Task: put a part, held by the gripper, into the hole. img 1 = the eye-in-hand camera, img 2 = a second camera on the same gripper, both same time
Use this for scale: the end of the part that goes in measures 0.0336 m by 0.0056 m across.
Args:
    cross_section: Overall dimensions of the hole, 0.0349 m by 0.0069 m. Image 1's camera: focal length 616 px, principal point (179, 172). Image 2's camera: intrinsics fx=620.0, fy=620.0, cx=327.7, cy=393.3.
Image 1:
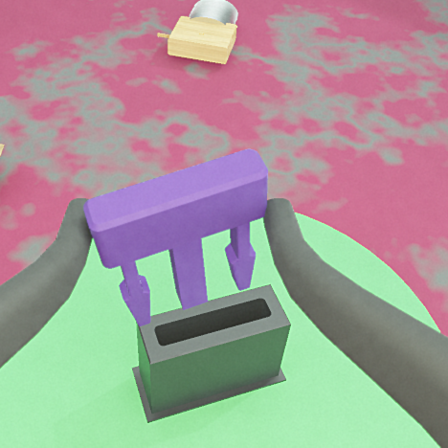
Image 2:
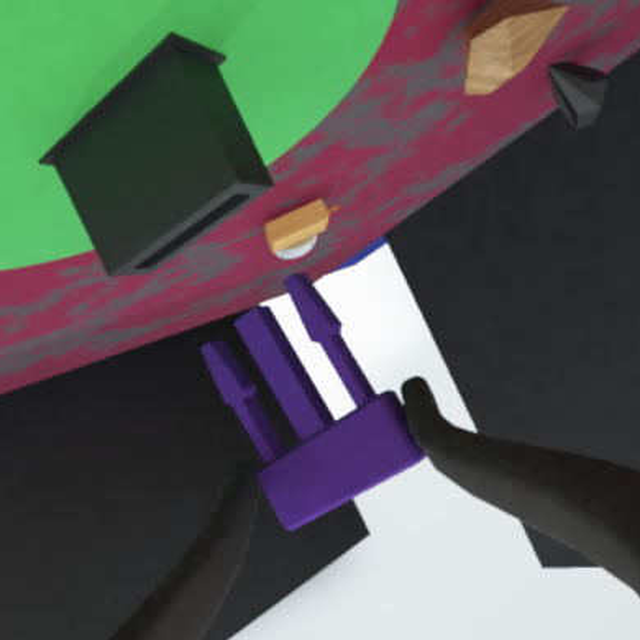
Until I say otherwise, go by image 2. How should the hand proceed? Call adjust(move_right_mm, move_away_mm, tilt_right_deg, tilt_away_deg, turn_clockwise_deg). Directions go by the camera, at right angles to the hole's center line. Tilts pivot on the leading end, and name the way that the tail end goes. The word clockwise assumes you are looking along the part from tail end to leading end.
adjust(-4.6, 10.1, -4, 7, 1)

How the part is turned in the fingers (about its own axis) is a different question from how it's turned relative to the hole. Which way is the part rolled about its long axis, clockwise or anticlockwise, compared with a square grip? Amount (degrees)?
anticlockwise, 19°

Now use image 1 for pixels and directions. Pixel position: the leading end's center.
(192, 297)

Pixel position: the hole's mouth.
(213, 321)

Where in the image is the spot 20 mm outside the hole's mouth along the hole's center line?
(217, 280)

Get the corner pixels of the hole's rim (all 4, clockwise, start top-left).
(153, 326), (263, 297), (273, 315), (159, 347)

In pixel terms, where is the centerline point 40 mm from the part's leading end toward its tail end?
(178, 202)

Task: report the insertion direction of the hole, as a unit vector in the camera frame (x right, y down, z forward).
[-0.01, 0.72, 0.69]

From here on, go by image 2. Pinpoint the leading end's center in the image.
(251, 312)

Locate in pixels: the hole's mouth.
(190, 233)

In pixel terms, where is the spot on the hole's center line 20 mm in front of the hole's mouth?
(227, 311)

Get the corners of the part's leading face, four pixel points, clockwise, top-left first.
(199, 349), (292, 273), (306, 272), (215, 346)

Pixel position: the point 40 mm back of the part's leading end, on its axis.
(343, 472)

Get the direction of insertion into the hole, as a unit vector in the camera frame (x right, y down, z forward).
[-0.43, -0.90, -0.02]

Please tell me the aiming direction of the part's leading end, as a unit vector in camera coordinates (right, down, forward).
[-0.50, -0.86, 0.09]

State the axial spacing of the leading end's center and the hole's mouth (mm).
24 mm

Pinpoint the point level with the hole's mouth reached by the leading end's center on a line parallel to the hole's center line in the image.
(202, 212)

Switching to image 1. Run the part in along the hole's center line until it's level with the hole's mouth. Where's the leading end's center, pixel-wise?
(189, 347)
